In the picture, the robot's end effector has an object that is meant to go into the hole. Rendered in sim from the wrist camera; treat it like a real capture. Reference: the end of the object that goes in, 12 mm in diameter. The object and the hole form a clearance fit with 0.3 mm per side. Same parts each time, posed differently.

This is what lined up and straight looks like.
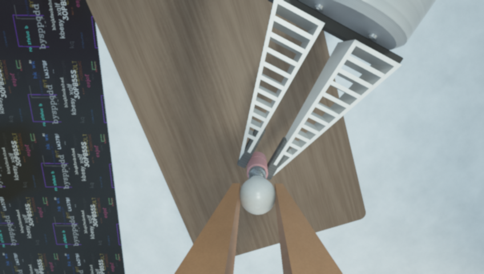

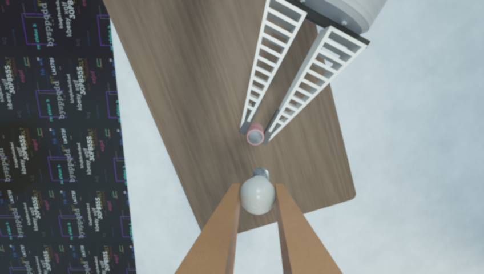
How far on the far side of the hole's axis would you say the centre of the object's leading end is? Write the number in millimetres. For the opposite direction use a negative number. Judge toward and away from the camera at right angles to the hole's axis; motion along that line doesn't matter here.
13.0
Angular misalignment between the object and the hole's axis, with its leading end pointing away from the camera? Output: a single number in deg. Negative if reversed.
0
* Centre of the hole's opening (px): (255, 137)
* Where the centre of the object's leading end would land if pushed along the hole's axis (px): (260, 151)
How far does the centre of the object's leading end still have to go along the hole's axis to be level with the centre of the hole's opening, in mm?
Hard to tell at this size: probably 29 to 50 mm. A closer look would help.
